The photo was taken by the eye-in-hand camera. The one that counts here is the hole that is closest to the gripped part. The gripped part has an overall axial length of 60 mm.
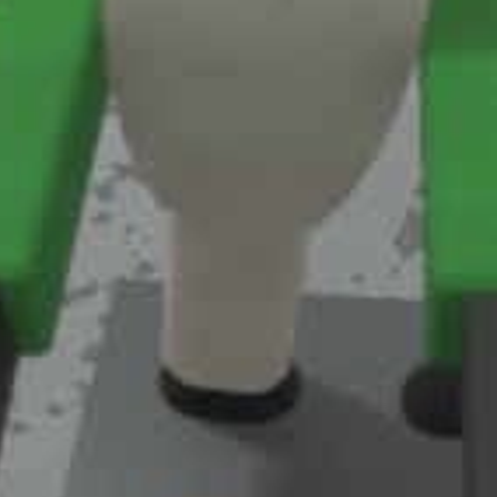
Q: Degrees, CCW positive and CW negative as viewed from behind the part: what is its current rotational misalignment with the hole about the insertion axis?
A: 4°

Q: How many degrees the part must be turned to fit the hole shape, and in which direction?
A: 4° clockwise

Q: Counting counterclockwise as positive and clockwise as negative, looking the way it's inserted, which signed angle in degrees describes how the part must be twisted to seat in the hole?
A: -4°

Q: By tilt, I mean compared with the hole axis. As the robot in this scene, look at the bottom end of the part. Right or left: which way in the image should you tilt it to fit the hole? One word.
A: right
